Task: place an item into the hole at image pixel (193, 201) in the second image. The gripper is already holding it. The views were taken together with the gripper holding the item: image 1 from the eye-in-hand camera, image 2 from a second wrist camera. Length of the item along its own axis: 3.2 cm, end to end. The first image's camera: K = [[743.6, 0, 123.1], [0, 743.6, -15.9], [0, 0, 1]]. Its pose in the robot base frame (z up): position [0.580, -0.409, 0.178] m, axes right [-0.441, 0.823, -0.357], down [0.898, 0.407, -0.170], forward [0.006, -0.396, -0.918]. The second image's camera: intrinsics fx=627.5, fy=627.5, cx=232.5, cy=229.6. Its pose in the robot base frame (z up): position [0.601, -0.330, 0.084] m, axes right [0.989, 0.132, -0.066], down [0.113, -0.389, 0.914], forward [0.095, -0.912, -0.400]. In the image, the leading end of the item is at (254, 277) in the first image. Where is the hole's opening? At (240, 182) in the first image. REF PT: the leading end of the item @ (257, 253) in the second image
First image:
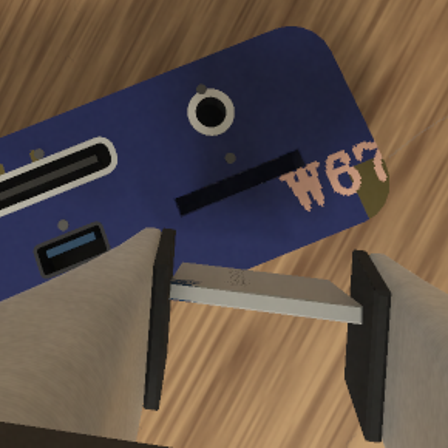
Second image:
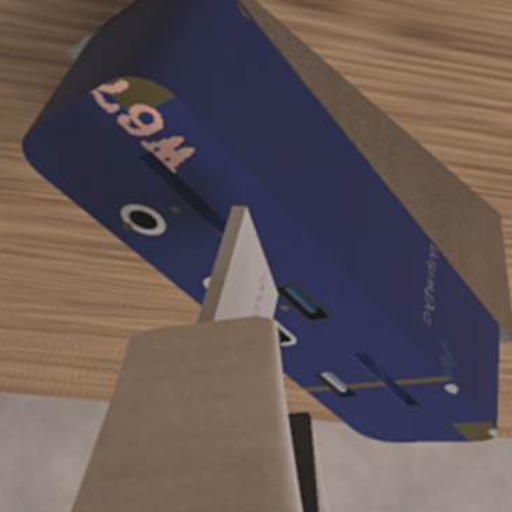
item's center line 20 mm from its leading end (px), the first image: (259, 291)
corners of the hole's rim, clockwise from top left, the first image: (174, 198), (298, 149), (305, 165), (181, 215)
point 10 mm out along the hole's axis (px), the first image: (244, 179)
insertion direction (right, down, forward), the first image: [0.08, 0.29, 0.95]
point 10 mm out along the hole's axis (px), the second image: (175, 245)
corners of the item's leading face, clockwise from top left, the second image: (232, 204), (246, 205), (278, 293), (266, 292)
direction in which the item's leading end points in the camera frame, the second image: [0.24, -0.80, 0.55]
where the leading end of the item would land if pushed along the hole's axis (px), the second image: (275, 196)
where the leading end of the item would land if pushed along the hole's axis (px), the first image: (248, 271)
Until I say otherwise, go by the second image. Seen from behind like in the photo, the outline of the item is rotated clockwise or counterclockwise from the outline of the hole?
clockwise
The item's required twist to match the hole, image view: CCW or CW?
CCW
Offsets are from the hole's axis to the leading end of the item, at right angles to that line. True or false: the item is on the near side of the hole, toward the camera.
True
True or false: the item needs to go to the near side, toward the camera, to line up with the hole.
False
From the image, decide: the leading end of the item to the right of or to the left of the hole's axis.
right
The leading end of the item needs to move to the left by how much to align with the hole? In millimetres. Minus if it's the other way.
13.0
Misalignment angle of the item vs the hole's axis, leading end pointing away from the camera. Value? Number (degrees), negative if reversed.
-2
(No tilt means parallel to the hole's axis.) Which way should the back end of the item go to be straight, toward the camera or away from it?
Toward the camera, by 2°.
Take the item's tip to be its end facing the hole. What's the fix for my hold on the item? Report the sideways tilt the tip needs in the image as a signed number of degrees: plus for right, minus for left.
2°
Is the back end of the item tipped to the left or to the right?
right
